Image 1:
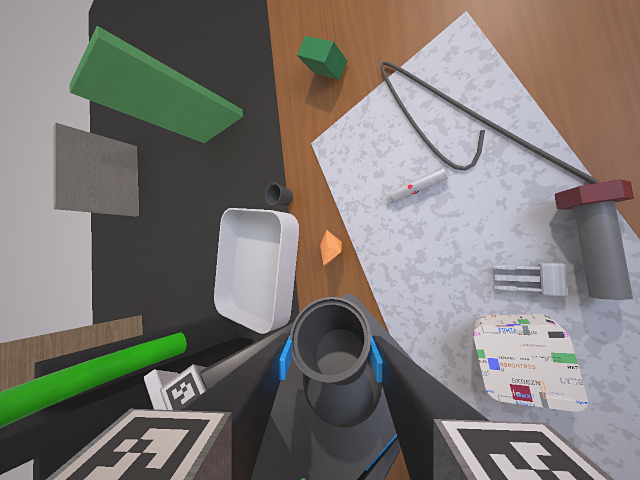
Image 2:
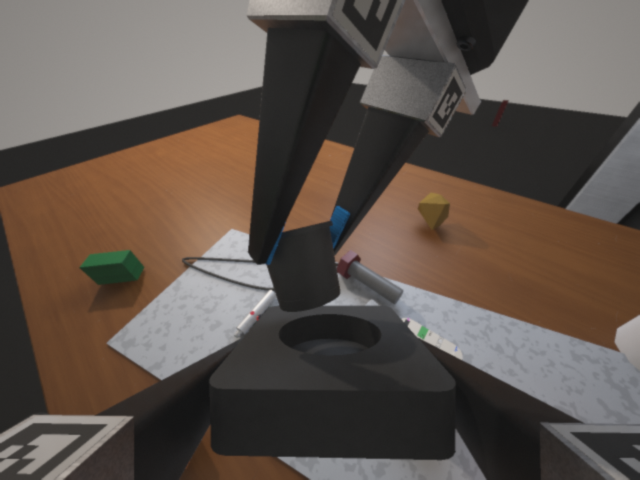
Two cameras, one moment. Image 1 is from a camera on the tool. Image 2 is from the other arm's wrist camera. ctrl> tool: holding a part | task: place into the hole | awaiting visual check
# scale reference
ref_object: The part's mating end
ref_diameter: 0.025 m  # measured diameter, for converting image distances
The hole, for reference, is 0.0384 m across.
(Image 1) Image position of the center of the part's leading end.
(340, 354)

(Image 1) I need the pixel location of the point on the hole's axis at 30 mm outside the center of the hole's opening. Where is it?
(345, 375)

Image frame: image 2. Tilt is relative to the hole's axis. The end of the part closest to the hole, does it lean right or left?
It leans right.

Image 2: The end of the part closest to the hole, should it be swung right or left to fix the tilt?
It should be swung left.

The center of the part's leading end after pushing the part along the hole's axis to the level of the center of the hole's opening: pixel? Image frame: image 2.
(310, 325)

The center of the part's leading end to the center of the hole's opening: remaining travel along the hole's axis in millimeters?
11 mm

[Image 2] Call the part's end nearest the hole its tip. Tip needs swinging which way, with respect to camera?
Toward the camera.

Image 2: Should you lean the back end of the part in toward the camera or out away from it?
away

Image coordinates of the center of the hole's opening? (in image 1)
(342, 377)

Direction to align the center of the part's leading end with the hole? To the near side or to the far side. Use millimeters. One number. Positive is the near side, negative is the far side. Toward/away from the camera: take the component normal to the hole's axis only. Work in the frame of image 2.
+5

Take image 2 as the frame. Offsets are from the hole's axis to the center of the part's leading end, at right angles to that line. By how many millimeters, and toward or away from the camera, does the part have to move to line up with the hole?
5 mm toward the camera.

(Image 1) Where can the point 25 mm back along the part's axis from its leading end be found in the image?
(330, 338)

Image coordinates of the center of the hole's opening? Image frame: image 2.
(329, 330)

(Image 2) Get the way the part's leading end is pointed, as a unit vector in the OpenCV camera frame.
[0.23, 0.97, 0.07]

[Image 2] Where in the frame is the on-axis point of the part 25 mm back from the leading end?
(295, 238)

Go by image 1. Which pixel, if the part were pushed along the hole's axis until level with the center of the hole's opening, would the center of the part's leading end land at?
(339, 357)

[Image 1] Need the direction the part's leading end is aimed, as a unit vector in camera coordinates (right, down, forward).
[0.22, 0.62, 0.75]

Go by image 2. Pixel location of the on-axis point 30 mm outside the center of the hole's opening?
(328, 251)

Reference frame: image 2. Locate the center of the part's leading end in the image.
(310, 298)

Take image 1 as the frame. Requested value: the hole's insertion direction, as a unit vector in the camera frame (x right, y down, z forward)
[0.04, 0.53, 0.85]
